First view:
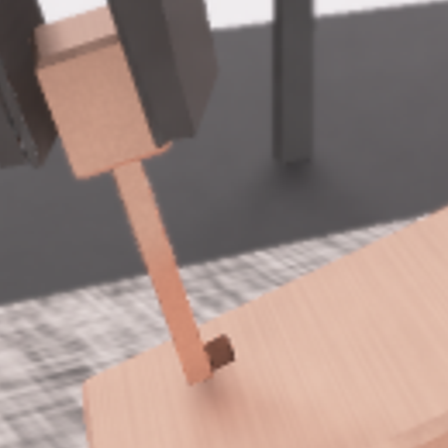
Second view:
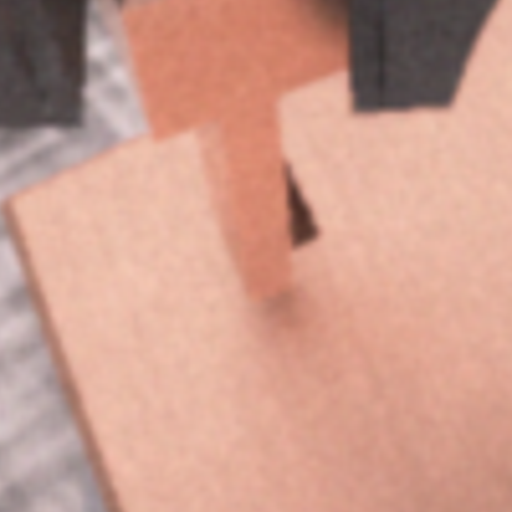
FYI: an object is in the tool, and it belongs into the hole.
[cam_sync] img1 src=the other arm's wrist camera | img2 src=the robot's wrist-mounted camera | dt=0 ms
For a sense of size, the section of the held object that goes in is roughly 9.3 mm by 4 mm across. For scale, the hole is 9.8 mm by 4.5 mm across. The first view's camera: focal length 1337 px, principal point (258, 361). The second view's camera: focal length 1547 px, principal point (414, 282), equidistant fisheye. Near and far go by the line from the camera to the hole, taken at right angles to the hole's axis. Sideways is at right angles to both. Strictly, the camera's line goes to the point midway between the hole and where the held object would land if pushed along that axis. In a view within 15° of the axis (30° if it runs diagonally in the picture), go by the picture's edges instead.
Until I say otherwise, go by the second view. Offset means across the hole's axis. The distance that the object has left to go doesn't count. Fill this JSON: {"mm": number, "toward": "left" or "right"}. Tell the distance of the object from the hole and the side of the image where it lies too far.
{"mm": 4, "toward": "left"}

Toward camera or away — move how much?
4 mm away from the camera.

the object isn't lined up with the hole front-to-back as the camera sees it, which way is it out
forward, toward the camera

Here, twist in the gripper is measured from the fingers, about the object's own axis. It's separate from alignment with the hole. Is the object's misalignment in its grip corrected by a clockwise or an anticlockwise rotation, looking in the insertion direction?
Clockwise

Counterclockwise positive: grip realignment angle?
-20°

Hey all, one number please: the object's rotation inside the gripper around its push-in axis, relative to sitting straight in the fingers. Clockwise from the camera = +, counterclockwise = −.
-20°

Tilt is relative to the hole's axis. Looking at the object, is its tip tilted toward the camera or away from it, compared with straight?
away

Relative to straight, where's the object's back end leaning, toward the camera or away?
It's leaning toward the camera.

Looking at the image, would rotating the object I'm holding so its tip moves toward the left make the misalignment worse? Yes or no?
Yes

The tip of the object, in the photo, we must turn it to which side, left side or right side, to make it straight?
right

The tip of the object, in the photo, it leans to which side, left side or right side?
left
